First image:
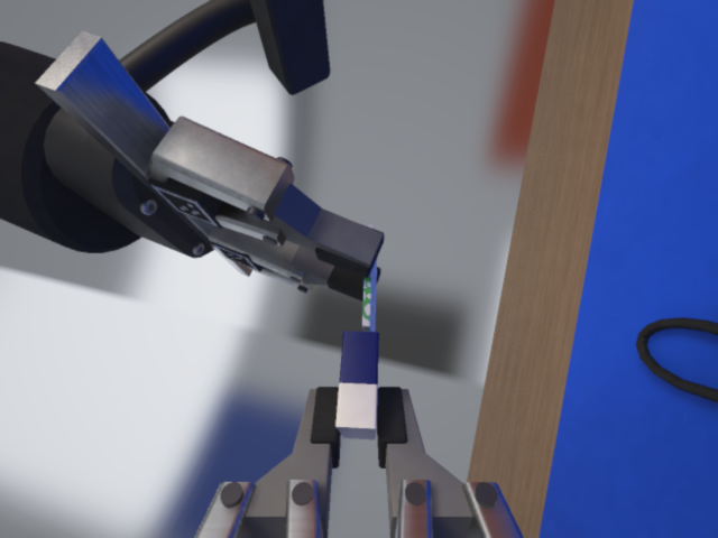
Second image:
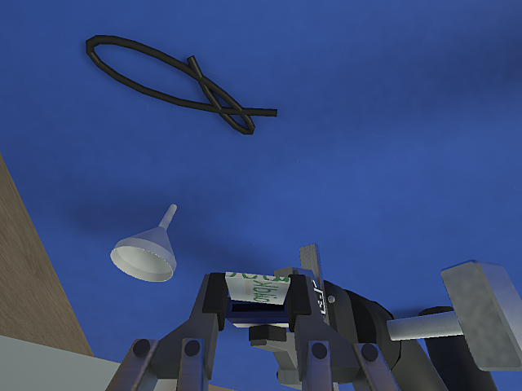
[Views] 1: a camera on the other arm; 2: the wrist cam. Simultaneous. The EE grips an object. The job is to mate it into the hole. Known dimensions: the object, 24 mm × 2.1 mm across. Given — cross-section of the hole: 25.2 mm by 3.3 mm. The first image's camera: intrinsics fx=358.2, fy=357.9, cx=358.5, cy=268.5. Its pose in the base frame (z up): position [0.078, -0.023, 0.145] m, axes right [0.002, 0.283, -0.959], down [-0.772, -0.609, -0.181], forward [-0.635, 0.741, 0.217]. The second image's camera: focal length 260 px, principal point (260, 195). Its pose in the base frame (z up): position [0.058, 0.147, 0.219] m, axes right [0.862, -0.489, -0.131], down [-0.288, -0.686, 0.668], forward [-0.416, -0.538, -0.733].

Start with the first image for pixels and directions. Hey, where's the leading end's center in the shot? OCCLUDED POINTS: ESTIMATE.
(369, 333)

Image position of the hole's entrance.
(362, 349)

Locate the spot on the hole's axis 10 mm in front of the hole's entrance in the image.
(363, 318)

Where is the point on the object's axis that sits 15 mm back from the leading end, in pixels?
(370, 287)

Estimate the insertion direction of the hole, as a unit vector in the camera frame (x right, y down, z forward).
[-0.05, 0.87, -0.50]

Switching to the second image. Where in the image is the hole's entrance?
(257, 306)

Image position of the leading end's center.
(257, 299)

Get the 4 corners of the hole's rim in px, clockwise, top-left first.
(232, 303), (283, 302), (283, 310), (231, 310)

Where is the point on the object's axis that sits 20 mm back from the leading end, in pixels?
(257, 287)

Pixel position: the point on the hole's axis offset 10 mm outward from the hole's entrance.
(253, 301)

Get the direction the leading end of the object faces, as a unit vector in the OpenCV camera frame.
[-0.02, 0.59, 0.81]

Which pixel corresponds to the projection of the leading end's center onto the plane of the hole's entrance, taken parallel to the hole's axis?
(258, 302)

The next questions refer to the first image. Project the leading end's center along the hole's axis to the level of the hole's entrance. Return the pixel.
(368, 348)

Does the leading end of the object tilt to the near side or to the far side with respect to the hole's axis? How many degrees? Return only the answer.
11 degrees to the far side

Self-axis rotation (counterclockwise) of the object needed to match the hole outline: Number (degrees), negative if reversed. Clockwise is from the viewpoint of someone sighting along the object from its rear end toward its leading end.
4

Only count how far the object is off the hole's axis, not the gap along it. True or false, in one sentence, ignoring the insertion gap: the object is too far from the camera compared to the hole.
False, it is not too far from the camera.

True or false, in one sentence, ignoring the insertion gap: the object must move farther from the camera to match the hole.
True, it must move farther from the camera.

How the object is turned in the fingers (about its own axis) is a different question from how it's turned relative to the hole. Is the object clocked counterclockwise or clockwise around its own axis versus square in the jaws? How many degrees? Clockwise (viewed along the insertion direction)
4 degrees clockwise

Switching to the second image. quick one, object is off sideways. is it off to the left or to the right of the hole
to the right

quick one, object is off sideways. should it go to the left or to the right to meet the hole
to the left
